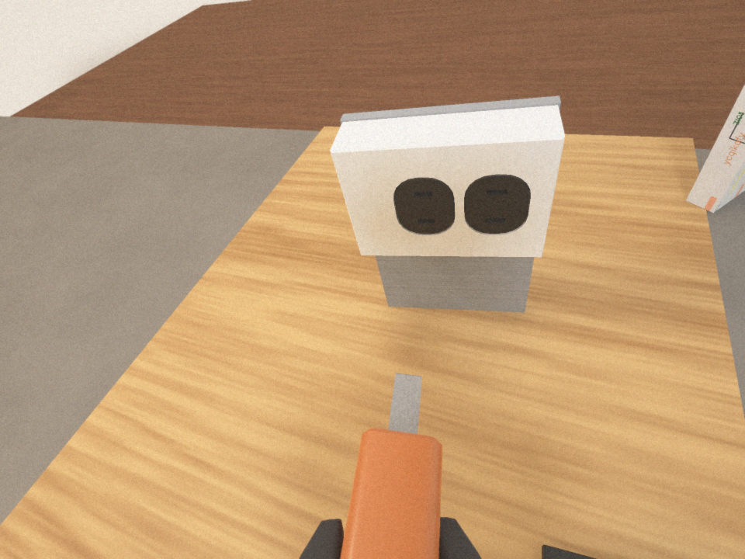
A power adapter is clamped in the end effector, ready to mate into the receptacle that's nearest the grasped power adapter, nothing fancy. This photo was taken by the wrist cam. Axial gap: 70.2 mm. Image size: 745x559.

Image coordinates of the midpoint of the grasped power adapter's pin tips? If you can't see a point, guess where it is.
[407, 387]

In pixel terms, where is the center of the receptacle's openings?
[424, 208]

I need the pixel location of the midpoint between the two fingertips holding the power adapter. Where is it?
[388, 525]

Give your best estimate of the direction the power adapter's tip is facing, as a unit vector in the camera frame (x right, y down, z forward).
[0.15, -0.74, 0.66]

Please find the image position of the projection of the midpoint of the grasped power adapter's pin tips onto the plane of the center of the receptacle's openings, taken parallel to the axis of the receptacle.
[432, 205]

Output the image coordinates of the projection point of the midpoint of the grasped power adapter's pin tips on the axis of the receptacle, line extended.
[396, 388]

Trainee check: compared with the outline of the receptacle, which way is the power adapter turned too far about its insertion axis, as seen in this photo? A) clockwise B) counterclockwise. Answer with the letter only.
A

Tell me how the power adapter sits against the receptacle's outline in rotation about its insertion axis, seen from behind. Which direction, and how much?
Clockwise, 9 degrees

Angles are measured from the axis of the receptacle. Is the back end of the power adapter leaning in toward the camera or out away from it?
toward

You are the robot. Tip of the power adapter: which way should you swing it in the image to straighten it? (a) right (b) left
a

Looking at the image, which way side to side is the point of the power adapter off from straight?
Left

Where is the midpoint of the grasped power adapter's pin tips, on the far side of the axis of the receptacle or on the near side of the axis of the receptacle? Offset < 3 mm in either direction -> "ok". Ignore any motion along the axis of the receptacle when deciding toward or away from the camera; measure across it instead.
ok

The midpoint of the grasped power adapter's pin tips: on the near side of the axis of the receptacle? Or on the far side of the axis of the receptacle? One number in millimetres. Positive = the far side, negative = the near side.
-2
